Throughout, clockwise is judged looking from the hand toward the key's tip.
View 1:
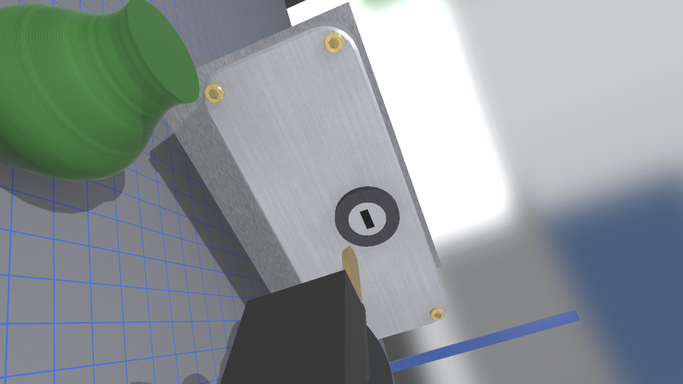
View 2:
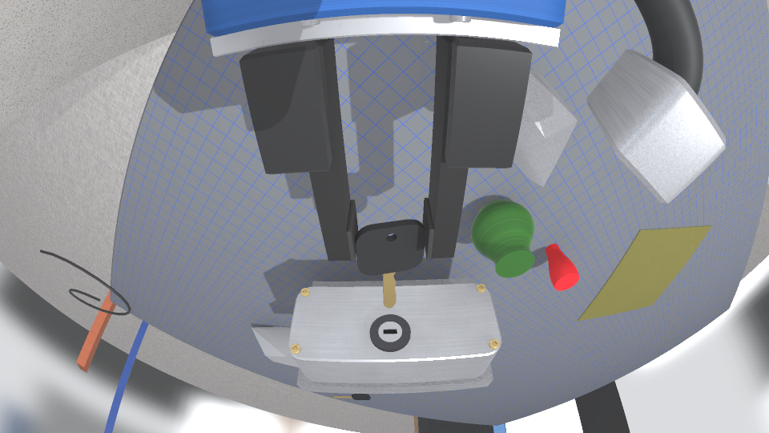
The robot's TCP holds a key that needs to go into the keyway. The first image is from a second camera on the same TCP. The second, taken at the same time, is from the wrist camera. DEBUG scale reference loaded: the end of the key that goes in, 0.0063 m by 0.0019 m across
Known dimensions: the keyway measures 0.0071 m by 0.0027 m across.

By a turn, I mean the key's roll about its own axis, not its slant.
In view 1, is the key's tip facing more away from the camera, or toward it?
Away

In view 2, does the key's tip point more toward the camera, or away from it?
Away
